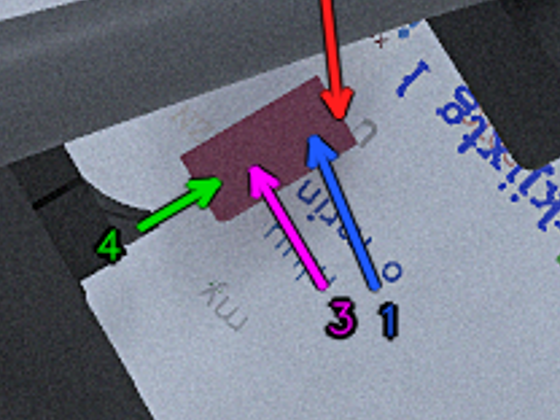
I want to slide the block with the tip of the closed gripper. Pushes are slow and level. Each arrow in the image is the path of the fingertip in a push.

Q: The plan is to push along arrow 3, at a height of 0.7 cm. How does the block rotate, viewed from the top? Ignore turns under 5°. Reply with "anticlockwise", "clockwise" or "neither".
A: clockwise
